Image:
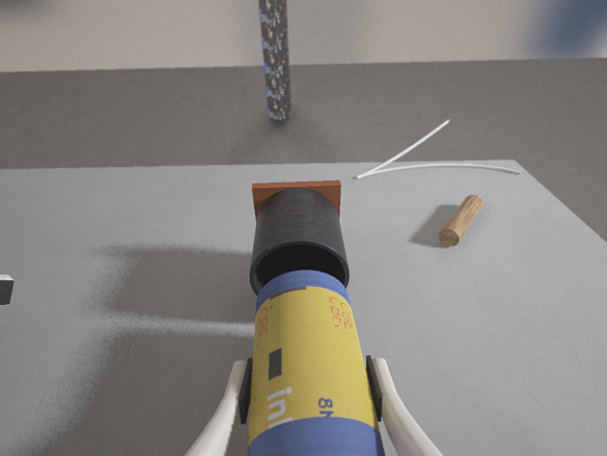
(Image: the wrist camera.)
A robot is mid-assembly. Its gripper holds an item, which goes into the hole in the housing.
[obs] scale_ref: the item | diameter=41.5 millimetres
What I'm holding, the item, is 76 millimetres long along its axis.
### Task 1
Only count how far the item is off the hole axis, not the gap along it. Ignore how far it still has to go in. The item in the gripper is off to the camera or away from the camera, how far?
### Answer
Away from the camera, 2.6 mm.
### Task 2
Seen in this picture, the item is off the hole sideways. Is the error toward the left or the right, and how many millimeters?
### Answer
Toward the right, 0.9 mm
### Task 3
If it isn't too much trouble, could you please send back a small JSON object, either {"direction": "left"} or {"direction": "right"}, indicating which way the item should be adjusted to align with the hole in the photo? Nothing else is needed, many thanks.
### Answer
{"direction": "left"}
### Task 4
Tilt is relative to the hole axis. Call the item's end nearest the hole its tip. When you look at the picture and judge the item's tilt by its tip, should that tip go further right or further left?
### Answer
The tip should go further right.
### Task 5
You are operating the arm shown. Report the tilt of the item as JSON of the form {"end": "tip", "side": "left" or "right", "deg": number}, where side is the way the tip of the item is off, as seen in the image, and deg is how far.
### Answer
{"end": "tip", "side": "left", "deg": 2}
